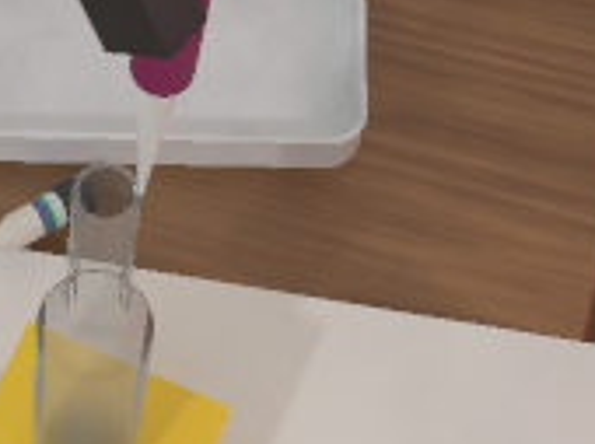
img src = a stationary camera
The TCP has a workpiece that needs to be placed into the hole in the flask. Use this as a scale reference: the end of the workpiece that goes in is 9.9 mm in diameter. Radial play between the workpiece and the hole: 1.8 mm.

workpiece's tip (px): [139, 192]
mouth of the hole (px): [106, 193]
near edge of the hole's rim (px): [103, 217]
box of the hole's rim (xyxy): [78, 168, 134, 217]
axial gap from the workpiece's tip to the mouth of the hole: 0.4 mm
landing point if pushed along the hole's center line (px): [139, 193]

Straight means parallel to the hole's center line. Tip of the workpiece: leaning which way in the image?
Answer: Left

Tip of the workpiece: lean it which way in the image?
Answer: Right

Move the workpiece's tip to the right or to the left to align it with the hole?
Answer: left

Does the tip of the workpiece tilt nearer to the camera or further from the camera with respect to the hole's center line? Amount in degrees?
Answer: 1.2° further
